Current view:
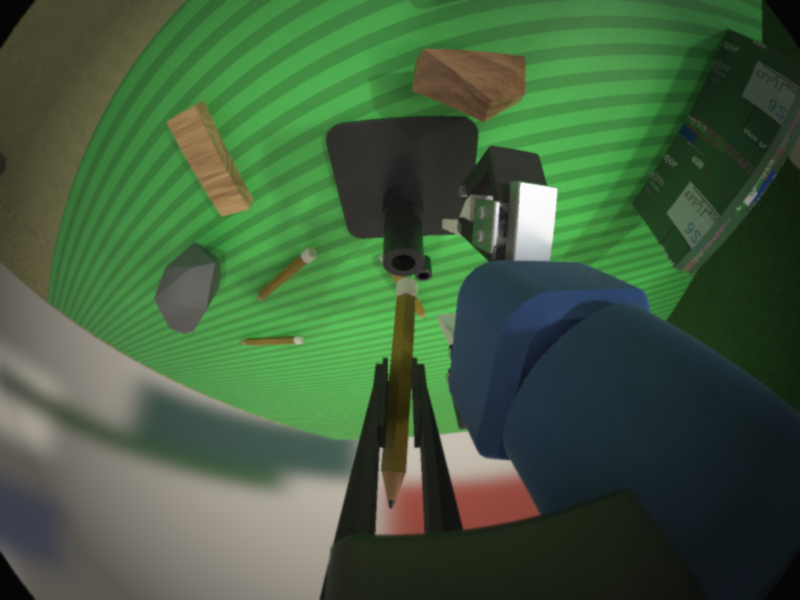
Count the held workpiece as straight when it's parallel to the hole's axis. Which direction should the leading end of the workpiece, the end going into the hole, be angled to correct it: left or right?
left
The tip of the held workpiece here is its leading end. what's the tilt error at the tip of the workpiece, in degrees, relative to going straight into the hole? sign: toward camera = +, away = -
-2°
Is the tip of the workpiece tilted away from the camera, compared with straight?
Yes
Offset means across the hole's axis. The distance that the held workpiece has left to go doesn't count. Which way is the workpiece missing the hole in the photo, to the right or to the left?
It's missing it to the right.
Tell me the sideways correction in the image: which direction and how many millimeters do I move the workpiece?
Left, 2 mm
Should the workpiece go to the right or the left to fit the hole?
It should go to the left.
